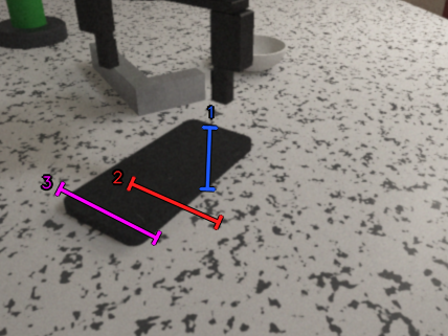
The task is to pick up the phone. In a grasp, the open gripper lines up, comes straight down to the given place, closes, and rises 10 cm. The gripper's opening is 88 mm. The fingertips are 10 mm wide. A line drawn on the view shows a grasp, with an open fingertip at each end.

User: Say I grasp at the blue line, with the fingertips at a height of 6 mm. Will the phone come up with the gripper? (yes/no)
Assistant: no
